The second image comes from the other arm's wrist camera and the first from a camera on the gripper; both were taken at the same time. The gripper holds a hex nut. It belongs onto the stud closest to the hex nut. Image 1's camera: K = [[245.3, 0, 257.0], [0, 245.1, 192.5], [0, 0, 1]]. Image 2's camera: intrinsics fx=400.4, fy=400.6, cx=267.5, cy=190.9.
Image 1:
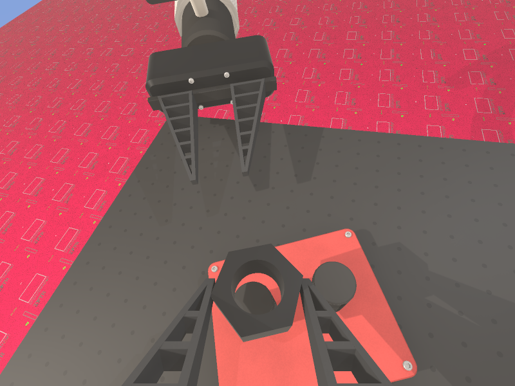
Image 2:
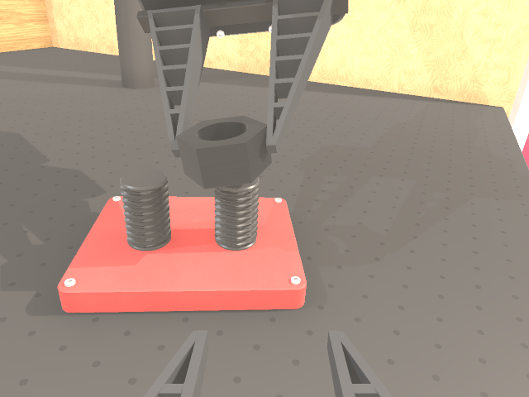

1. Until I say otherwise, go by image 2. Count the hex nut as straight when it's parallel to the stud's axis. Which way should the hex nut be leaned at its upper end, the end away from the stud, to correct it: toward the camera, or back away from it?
Back away from it

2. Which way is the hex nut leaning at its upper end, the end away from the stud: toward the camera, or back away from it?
Toward the camera

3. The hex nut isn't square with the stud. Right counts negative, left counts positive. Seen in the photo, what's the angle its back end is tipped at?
9°

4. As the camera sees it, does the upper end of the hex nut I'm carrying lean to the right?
No

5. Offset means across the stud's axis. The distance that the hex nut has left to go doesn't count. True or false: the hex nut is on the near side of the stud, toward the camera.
True

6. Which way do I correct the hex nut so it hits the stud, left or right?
right
